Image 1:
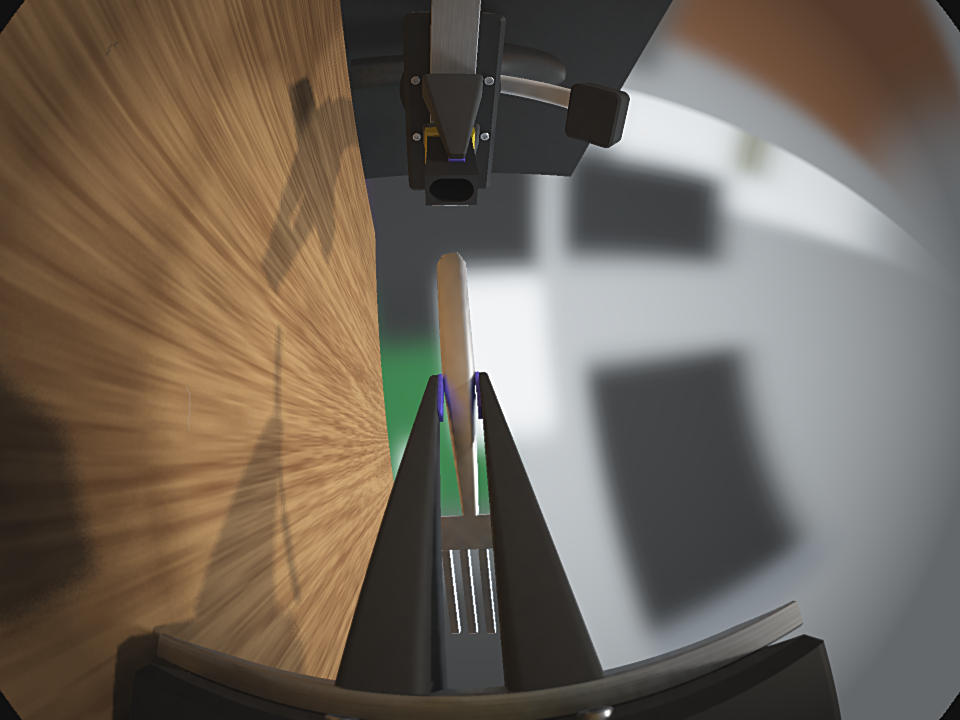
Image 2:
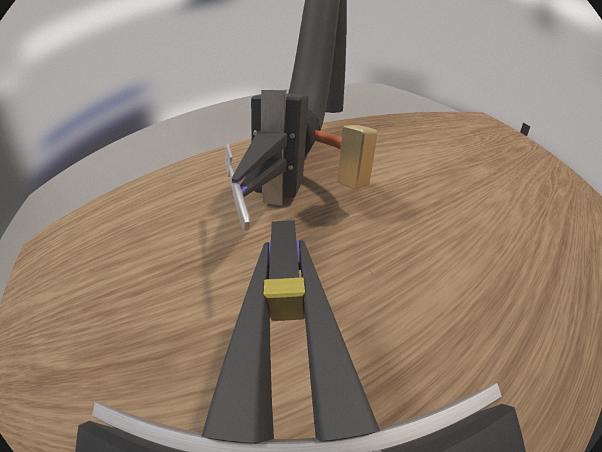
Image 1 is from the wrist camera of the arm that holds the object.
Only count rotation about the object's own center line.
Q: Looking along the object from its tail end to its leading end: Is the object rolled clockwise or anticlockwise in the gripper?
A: Anticlockwise
